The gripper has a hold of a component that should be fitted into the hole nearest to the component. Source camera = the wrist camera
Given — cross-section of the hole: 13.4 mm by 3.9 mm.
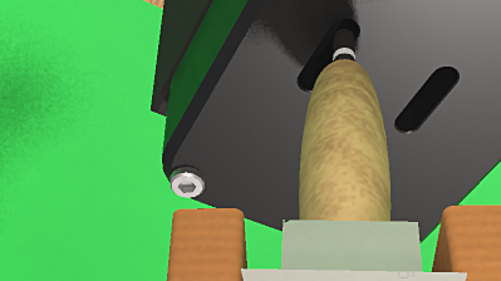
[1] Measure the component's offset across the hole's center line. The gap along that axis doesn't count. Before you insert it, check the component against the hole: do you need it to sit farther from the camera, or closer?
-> Closer
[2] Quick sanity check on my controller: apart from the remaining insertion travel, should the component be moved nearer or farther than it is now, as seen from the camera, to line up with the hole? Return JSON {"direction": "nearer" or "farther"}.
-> {"direction": "nearer"}
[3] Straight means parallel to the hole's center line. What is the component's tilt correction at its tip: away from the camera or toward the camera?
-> The tip needs 2° toward the camera.
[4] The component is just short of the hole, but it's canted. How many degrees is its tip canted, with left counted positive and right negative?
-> -2°
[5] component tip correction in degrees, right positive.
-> -2
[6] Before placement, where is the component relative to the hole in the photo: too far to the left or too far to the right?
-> It's too far to the right.
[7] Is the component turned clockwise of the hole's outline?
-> No.
